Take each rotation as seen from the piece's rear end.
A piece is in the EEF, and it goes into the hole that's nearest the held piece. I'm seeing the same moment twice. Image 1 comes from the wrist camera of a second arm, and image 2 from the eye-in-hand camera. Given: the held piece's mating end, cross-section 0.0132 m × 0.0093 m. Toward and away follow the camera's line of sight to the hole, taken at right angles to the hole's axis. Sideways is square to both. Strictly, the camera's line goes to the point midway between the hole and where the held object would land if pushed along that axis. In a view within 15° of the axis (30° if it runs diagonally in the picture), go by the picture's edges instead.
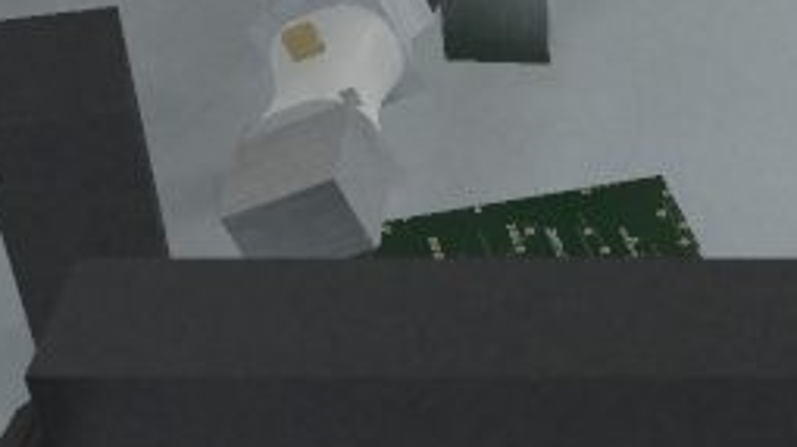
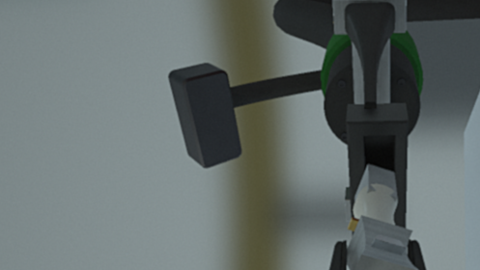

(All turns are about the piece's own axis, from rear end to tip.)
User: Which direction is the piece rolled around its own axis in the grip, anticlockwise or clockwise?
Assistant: Clockwise

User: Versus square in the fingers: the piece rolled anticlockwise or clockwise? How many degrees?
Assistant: 21 deg clockwise
